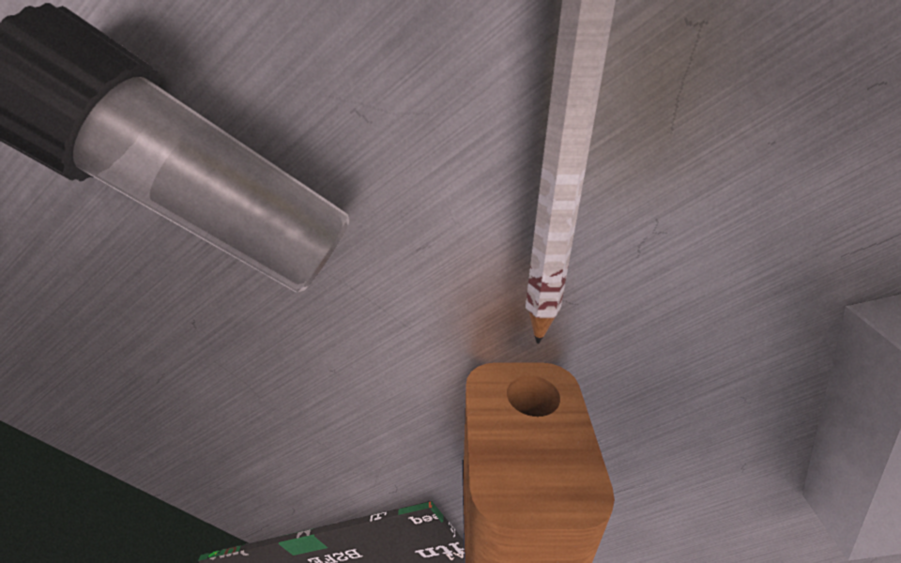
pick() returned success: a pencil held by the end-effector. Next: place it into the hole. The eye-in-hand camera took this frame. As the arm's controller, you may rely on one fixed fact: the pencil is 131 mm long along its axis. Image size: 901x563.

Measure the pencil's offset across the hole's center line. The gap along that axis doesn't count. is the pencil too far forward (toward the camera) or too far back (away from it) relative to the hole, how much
too far forward, 1.5 mm

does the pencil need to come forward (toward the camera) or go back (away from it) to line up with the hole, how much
back, 1.5 mm

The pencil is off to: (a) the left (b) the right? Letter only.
a

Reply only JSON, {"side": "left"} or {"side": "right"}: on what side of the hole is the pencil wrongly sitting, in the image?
{"side": "left"}
